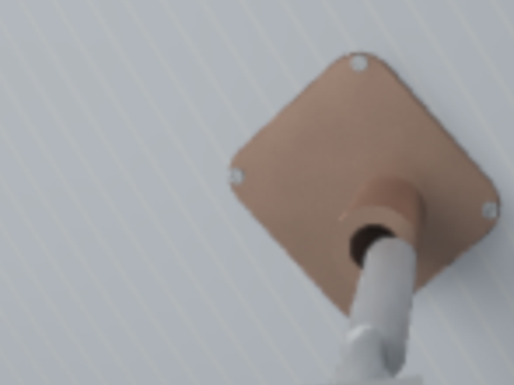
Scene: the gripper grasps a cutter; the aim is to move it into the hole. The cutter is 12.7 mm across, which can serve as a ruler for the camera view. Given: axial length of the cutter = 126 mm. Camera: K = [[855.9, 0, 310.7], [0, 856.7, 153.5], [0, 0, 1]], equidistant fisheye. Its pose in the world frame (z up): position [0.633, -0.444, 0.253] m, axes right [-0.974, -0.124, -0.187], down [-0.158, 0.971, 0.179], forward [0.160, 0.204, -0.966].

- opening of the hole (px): [374, 248]
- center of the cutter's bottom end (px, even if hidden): [391, 260]
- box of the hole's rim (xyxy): [348, 223, 400, 273]
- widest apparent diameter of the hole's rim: 52 px
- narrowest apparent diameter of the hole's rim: 49 px
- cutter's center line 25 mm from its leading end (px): [384, 296]
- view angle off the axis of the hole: 18°
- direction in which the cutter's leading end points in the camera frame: [0.15, -0.21, 0.97]
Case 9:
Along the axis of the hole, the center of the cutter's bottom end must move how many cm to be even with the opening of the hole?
Can't tell exactly from this far: probably 0 to 2 cm. A closer look would settle it.
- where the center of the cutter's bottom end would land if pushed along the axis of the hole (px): [392, 258]
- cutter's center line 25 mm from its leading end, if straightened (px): [380, 293]
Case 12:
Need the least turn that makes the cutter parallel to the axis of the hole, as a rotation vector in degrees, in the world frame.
[1, 2, 0]
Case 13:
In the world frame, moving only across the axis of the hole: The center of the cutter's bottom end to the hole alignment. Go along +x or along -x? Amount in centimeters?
0.5 cm +x
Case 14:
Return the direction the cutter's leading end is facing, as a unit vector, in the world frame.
[0.04, -0.02, -1.00]
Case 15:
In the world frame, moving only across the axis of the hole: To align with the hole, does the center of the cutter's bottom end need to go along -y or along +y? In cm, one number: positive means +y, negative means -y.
-0.2
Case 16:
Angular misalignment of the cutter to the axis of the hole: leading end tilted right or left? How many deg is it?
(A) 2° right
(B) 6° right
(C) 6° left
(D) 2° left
D
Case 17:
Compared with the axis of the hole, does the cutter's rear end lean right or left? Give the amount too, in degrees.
2° right
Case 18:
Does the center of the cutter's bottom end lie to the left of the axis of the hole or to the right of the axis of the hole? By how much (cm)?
0.5 cm right
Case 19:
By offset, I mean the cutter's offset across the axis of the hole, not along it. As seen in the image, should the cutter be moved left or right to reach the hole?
Left
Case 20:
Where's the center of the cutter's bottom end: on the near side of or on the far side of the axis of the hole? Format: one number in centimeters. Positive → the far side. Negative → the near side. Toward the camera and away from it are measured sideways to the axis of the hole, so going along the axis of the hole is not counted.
+0.1
